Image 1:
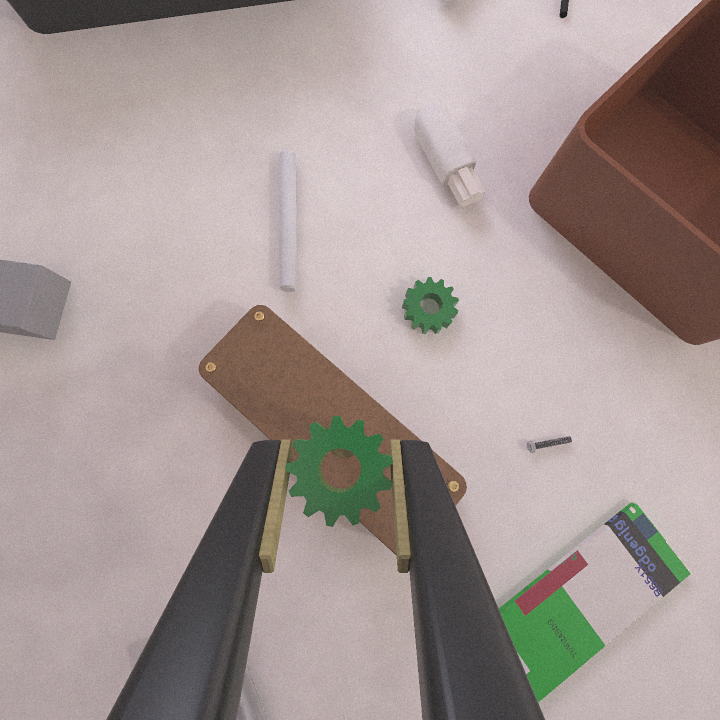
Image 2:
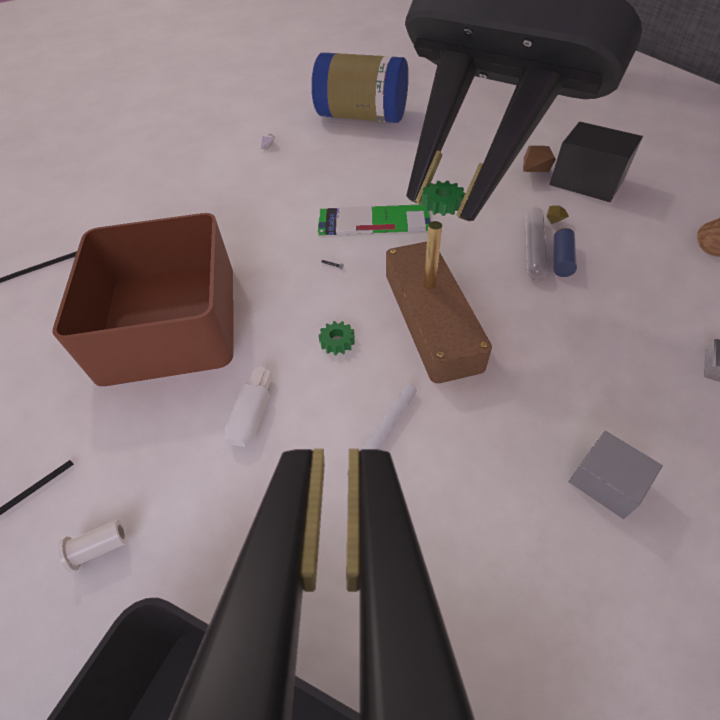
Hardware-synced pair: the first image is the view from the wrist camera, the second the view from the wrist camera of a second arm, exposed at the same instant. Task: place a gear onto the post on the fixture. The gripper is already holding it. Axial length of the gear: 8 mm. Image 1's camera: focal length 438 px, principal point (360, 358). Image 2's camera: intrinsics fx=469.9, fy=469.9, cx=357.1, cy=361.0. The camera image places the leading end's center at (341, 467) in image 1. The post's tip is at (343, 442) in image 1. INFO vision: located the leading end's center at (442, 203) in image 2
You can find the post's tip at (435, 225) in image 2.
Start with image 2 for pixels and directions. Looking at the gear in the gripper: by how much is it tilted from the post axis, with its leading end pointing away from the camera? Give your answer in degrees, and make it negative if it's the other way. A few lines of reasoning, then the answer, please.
If it were straight, the gear would be seen about 56° from end-on
It's seen about 57° from end-on
Its rear end leans 57 - 56 = 1° away from the camera, so its leading end points toward the camera
Answer: -1
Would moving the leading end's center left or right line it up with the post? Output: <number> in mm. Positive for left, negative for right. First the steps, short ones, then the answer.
Leading end at (442, 203), post at (435, 225)
Gap along the axis ≈ 12.0 mm
Pushed straight on, it lands at (440, 220)
Its miss has a component of 4.7 px right
Scale that way ≈ 1.6 px/mm
Offset = 4.7 / 1.6 = 2.9 mm
Answer: 2.9
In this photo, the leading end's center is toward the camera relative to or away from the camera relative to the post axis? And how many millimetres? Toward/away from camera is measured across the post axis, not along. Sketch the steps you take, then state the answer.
Leading end at (442, 203), post at (435, 225)
Gap along the axis ≈ 12.0 mm
Pushed straight on, it lands at (440, 220)
Its miss has a component of 5.3 px away from the camera
Scale that way ≈ 0.96 px/mm
Offset = 5.3 / 0.96 = 5.5 mm
Answer: away, 5.5 mm
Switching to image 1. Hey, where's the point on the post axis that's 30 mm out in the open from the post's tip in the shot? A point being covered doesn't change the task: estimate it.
(339, 443)
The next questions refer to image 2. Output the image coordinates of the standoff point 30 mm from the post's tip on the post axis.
(439, 181)
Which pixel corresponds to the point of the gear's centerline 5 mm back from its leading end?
(443, 196)
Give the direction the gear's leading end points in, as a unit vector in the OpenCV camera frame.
[0.04, 0.62, 0.78]
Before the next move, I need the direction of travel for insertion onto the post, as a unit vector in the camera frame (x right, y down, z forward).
[0.05, 0.61, 0.79]
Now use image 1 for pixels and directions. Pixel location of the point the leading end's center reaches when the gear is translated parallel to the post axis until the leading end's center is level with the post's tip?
(342, 465)
